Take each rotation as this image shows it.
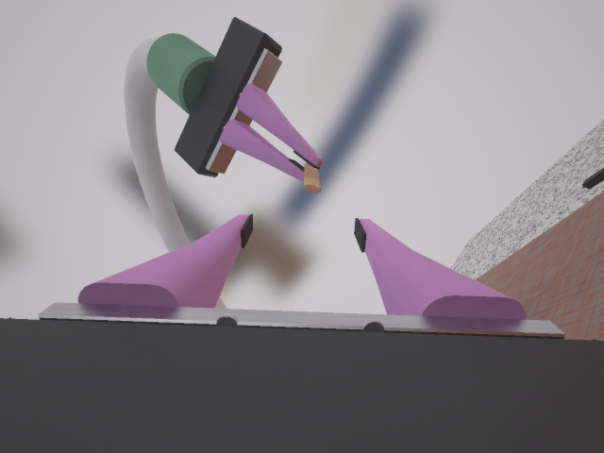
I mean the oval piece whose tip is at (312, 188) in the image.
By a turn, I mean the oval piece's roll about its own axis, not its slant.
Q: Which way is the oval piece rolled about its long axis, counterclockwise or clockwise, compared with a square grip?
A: Counterclockwise
